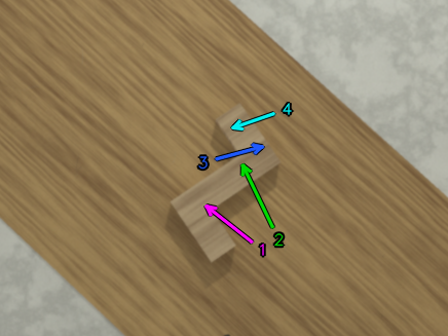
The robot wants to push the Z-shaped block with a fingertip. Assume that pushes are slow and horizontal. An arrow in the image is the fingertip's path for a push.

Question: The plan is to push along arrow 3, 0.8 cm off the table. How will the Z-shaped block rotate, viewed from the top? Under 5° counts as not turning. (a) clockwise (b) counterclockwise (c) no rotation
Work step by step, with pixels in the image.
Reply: The push goes from (216, 158) to (262, 146).
In the image, it goes mostly right.
The center of mass is at (225, 182).
The push's line passes above the center of mass.
Pushing right, above the center of mass, turns it clockwise.
Answer: a
